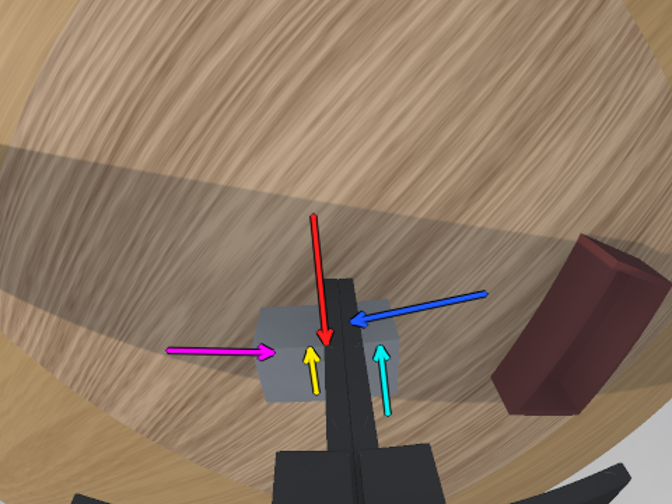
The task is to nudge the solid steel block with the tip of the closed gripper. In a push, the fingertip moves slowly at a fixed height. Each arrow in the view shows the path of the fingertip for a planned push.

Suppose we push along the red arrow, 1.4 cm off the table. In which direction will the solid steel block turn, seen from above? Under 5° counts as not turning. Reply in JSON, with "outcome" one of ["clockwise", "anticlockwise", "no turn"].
{"outcome": "no turn"}

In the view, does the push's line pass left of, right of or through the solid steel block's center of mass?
Through it

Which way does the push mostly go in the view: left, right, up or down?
down

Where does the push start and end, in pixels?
From (313, 216) to (326, 342)
